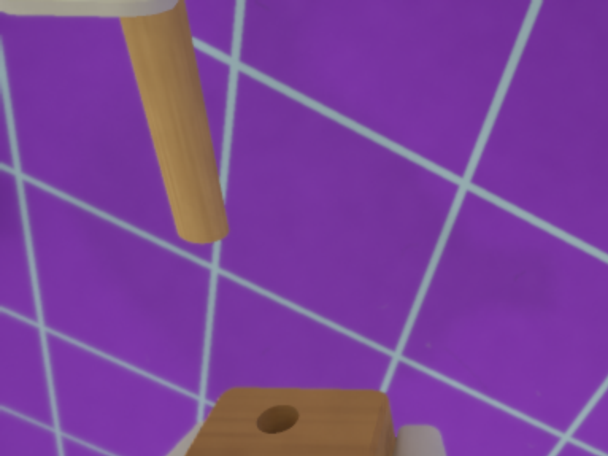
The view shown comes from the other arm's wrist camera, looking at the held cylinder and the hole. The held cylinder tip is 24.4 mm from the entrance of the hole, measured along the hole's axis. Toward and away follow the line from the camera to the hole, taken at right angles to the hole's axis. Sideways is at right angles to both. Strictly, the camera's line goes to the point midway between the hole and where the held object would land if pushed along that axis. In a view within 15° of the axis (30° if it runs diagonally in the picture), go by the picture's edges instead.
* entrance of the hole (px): [277, 418]
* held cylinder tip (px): [203, 230]
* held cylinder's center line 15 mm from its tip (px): [168, 78]
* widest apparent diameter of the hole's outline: 44 px
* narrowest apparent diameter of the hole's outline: 27 px
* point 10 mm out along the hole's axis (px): [255, 358]
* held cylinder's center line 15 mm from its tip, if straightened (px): [143, 70]
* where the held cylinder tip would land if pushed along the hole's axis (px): [267, 399]

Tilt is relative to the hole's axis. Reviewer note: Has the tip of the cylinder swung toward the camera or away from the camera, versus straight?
The tip has swung 9° away from the camera.

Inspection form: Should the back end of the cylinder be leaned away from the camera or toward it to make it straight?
The back end should be leaned 9° away from the camera.

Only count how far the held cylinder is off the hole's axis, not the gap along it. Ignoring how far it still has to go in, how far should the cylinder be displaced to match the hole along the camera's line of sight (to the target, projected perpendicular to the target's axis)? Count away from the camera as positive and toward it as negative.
-4.4 mm

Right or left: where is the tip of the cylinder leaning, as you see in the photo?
left

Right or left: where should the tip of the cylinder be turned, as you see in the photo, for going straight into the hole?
right

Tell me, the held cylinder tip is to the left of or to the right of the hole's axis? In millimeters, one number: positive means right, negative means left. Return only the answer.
-0.4

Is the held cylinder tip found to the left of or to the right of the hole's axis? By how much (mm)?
left, 0.4 mm
